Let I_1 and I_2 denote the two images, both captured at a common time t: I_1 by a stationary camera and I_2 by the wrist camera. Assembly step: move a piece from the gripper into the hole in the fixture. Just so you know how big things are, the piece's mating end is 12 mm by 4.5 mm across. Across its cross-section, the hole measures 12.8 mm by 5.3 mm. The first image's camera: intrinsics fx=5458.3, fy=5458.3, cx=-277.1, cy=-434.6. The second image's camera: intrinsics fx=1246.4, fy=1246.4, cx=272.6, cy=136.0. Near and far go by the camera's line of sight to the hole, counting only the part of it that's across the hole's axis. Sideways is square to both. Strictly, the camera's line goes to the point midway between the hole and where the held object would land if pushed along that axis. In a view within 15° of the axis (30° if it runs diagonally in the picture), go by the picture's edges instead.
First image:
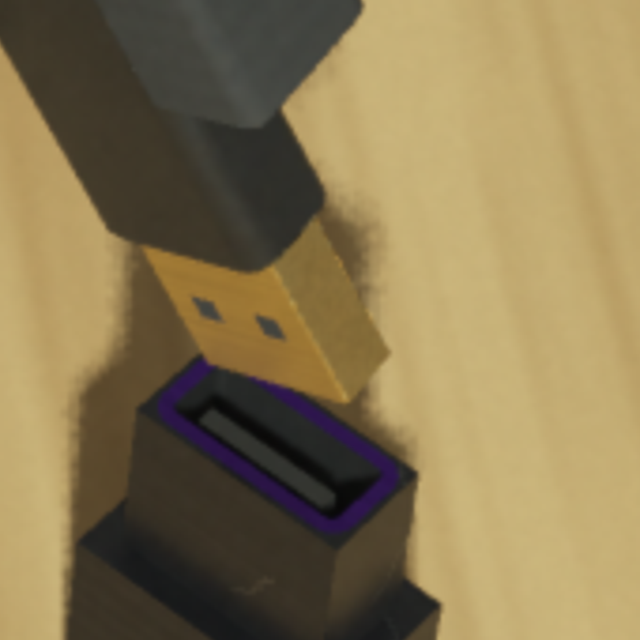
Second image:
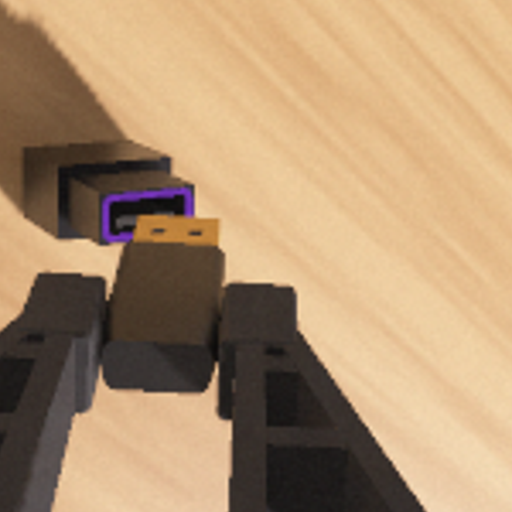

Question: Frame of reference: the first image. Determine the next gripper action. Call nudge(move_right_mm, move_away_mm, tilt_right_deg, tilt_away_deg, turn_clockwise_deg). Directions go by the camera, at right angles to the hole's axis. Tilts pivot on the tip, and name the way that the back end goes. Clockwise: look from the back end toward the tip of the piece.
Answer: nudge(-0.6, 1.0, 29, -6, 0)
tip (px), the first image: [299, 360]
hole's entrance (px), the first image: [277, 441]
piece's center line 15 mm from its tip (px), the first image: [198, 179]
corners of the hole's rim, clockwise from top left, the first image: [169, 408], [223, 360], [386, 473], [333, 524]
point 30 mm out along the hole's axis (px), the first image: [323, 109]
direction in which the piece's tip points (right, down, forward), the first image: [0.44, 0.77, 0.46]
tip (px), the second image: [178, 229]
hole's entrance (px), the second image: [148, 214]
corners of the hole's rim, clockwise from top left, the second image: [108, 201], [186, 194], [186, 227], [108, 235]
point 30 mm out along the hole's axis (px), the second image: [236, 261]
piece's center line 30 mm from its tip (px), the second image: [163, 329]
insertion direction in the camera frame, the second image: [-0.48, -0.15, 0.87]
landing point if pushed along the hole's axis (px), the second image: [154, 217]
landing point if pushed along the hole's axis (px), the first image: [286, 455]
